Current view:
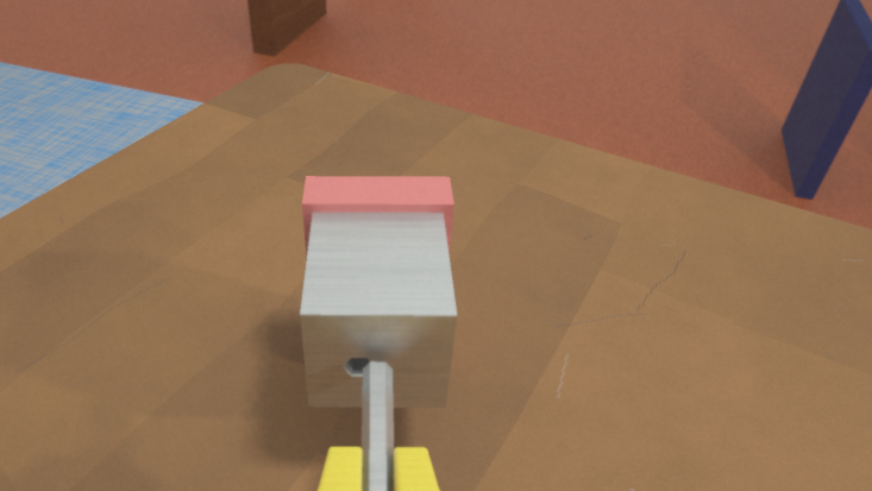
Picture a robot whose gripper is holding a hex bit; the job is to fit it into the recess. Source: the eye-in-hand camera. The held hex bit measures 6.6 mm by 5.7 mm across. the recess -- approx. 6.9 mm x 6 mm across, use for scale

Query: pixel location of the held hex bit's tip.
(377,367)

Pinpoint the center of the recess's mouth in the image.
(359,367)

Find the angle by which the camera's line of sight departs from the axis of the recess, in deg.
51°

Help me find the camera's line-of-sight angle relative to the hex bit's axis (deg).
59°

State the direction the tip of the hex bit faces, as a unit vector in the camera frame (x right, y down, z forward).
[0.01, -0.73, 0.68]

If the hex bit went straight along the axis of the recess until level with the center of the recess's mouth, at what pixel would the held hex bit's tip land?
(377,359)

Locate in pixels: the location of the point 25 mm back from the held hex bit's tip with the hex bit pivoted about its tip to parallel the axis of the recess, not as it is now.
(378,469)

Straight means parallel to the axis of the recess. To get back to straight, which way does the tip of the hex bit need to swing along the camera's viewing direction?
Away from the camera

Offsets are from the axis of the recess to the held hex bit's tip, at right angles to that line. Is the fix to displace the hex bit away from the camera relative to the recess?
Yes

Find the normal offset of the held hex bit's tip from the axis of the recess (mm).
5 mm
